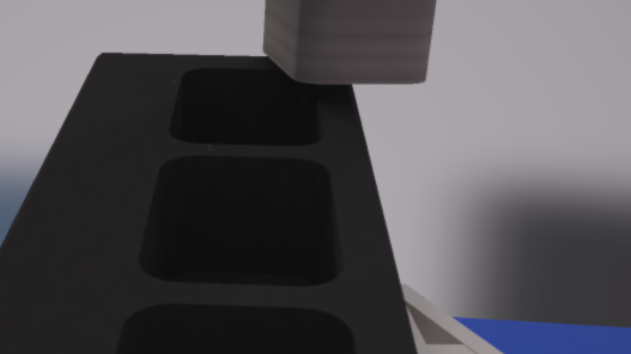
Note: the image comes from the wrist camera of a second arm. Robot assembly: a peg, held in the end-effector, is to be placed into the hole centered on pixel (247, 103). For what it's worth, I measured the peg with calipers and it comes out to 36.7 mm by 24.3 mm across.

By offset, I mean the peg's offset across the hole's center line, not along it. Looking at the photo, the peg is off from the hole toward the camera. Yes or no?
No
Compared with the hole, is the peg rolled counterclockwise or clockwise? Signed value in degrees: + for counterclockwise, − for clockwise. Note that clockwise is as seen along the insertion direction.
11
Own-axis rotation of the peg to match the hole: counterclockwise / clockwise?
Clockwise
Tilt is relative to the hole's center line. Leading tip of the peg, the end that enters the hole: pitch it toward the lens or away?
Away
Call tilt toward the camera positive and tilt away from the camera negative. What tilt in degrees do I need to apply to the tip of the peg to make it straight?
-8°
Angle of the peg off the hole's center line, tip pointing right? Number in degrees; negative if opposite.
0
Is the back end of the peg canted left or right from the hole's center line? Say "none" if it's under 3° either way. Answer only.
none
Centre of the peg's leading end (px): (338, 64)
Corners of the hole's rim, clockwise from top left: (183, 67), (315, 70), (326, 147), (165, 142)
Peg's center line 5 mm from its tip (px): (341, 37)
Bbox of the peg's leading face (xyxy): [258, 48, 433, 84]
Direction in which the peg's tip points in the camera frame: [-0.03, 0.90, 0.44]
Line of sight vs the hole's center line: 70°
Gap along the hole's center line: 2.8 mm
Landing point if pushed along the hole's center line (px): (337, 78)
